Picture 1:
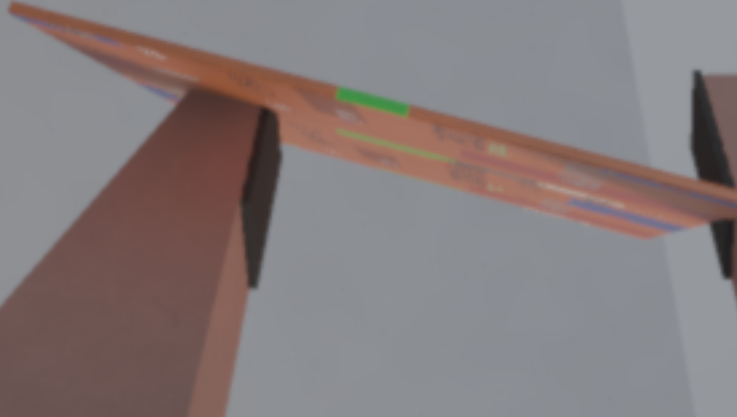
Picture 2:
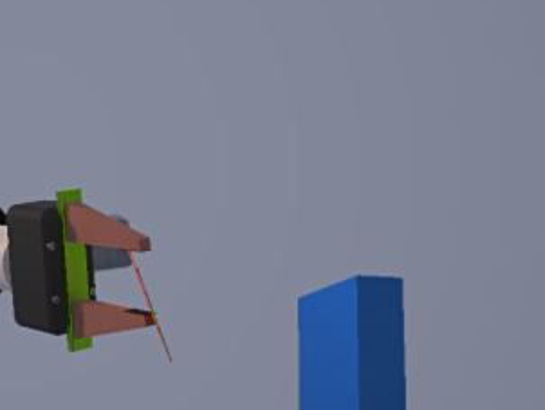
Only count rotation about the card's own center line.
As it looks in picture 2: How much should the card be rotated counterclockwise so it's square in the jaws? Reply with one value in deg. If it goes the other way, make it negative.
-16
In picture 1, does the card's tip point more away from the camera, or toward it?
away
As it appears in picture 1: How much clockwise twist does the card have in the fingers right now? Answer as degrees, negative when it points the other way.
16
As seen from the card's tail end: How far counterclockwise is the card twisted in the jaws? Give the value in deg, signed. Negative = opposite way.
-16
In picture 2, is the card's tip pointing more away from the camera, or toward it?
toward
